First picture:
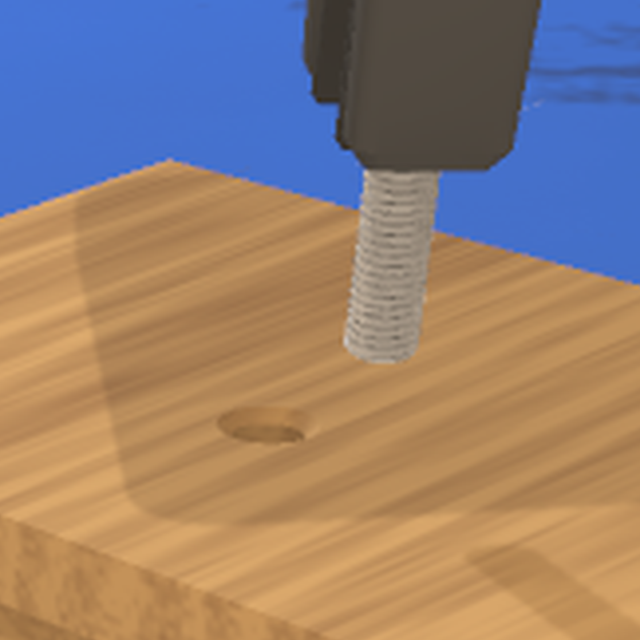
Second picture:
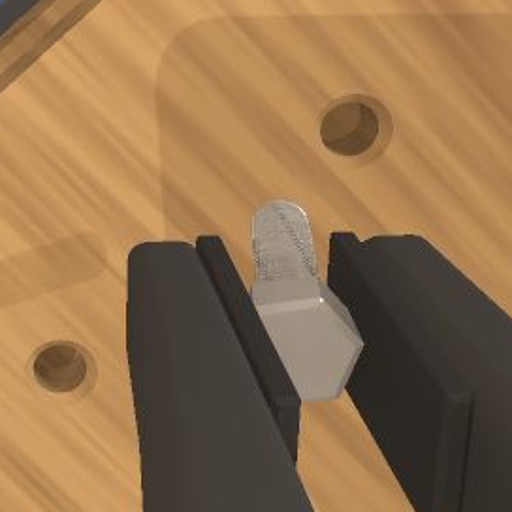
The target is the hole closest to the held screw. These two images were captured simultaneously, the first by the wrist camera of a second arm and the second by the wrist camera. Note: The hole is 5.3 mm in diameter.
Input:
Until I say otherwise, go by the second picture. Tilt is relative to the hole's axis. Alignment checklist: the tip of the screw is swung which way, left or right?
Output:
right
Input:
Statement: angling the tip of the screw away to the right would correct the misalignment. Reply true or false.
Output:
false
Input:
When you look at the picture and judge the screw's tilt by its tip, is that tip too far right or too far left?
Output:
The tip is too far right.
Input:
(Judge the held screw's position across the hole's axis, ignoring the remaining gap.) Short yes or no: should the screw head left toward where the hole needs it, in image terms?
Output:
No
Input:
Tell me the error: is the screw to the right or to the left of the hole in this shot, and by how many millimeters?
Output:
To the left, 8.1 millimeters
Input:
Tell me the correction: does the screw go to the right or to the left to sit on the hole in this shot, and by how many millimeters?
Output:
To the right, 8.1 millimeters
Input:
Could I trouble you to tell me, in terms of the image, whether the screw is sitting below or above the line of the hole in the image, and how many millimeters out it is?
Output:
Below, 6.3 mm
